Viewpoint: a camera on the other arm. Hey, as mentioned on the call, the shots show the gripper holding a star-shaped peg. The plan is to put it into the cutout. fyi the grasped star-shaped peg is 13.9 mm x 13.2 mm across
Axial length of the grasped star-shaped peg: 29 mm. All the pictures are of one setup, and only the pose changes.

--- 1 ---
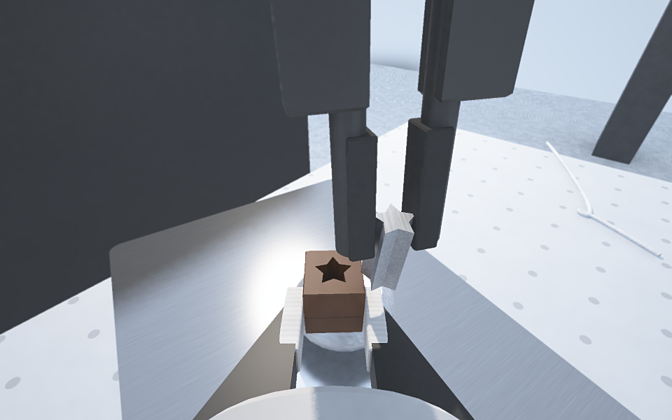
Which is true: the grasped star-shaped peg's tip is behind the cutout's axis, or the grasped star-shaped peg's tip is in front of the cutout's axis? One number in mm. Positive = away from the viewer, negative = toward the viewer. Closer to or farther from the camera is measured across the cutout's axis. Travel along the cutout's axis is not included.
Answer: -4.1

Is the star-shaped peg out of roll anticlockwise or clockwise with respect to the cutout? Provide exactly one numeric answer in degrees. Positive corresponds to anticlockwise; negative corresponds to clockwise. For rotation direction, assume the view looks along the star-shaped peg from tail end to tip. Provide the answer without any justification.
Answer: 3

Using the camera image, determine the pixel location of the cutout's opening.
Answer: (333, 270)

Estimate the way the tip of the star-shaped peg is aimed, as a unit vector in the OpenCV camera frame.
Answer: [-0.07, 0.74, 0.67]

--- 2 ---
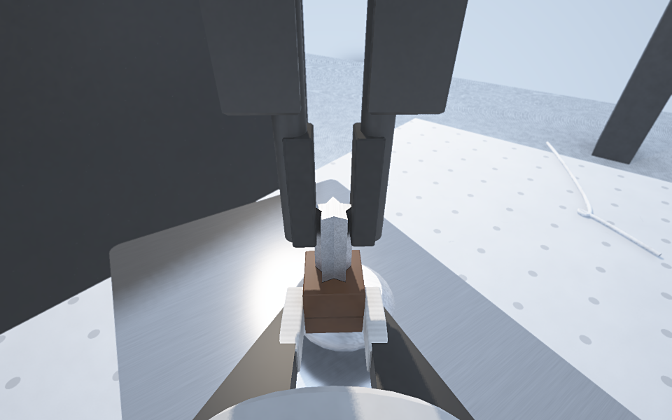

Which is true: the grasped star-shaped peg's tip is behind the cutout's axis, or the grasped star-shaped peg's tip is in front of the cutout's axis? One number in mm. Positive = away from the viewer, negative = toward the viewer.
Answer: 0.0

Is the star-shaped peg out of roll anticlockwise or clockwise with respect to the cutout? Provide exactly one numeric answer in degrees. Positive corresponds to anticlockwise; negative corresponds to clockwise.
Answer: 0

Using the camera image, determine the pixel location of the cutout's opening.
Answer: (333, 270)

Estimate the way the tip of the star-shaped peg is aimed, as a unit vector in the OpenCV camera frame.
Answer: [-0.01, 0.81, 0.58]

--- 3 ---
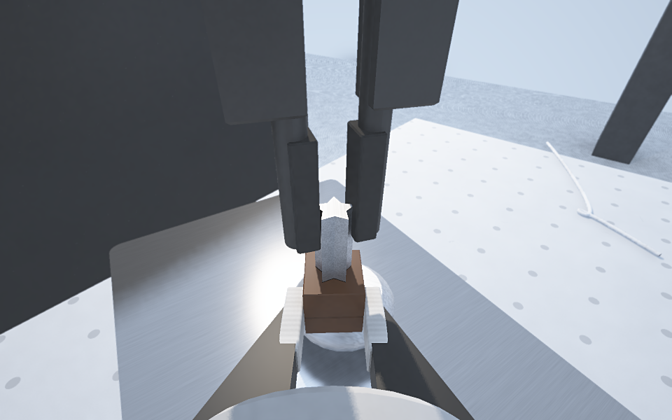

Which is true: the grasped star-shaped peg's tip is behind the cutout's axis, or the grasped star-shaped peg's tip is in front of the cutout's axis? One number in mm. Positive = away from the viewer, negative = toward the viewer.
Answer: 0.0

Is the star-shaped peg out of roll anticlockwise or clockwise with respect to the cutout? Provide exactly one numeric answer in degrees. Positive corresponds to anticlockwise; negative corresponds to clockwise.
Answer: 0

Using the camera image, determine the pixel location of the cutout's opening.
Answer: (333, 270)

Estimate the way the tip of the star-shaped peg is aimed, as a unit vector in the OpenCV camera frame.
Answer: [-0.02, 0.81, 0.58]

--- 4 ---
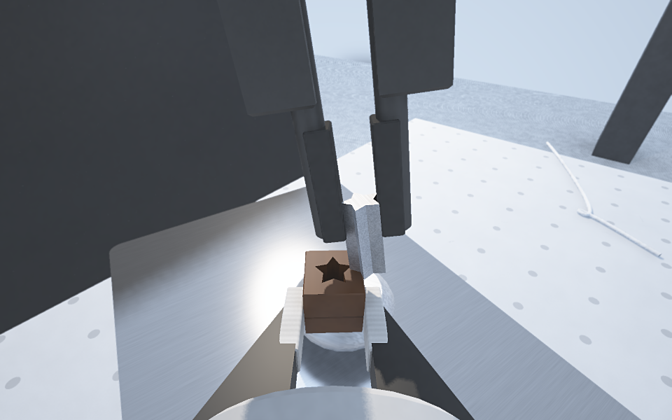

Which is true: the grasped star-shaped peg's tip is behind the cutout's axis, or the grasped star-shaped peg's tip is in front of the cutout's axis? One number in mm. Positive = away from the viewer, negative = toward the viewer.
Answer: 1.5

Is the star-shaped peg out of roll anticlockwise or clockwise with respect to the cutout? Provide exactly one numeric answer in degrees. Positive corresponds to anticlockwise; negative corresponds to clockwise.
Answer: 15

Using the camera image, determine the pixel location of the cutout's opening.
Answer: (333, 270)

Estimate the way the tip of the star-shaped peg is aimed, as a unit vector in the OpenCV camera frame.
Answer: [0.14, 0.87, 0.47]

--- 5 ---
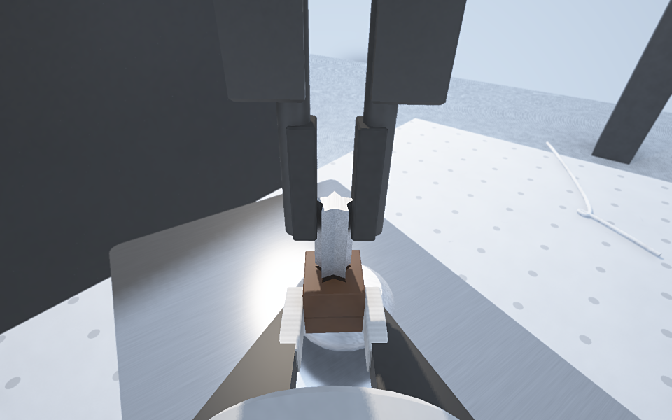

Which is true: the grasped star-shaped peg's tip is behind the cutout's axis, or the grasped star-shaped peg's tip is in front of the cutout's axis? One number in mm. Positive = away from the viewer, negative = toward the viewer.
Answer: 0.0

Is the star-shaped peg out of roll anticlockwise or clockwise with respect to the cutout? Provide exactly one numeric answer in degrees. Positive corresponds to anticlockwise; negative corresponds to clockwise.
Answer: -1

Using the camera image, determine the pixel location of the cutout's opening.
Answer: (333, 270)

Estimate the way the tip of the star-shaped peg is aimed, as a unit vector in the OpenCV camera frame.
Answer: [-0.02, 0.84, 0.53]

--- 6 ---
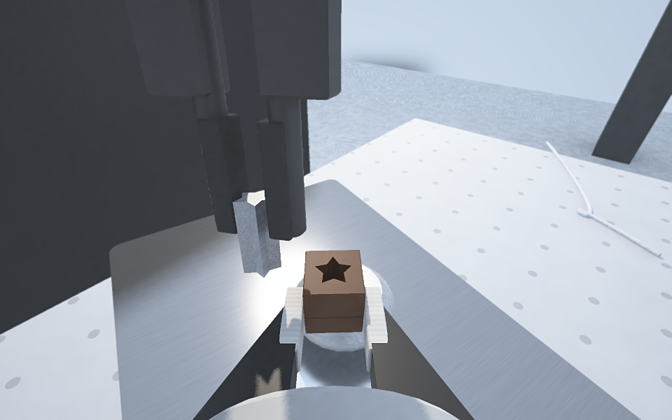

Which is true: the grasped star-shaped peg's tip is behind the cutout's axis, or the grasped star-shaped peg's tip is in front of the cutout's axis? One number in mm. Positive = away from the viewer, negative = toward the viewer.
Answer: 4.9

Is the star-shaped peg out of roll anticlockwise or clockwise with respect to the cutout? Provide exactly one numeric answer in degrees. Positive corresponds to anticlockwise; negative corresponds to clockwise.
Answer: -23

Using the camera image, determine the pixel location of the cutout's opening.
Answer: (333, 270)

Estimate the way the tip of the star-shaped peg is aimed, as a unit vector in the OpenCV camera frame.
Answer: [0.00, 0.90, 0.44]

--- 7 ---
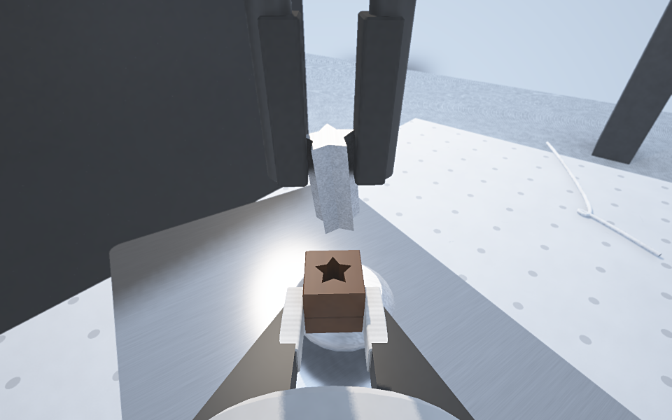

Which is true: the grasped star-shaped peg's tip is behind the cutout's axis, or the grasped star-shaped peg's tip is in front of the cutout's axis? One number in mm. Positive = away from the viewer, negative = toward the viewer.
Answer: -5.7

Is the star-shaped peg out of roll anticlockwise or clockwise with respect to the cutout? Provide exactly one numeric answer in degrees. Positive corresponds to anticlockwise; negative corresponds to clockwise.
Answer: 1

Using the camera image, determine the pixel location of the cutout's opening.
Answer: (333, 270)

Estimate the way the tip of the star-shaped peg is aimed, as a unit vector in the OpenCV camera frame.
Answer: [0.10, 0.75, 0.65]

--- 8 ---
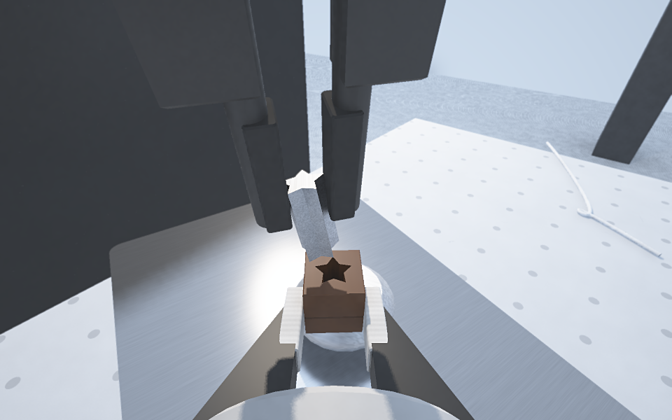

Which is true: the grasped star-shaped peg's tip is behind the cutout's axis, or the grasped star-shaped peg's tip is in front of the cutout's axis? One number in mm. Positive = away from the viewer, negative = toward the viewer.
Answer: 0.4

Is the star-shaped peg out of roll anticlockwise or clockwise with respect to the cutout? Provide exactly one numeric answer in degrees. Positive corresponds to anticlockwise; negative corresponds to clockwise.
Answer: 3

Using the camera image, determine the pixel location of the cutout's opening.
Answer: (333, 270)

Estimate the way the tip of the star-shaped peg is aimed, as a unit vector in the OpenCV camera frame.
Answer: [0.17, 0.79, 0.58]
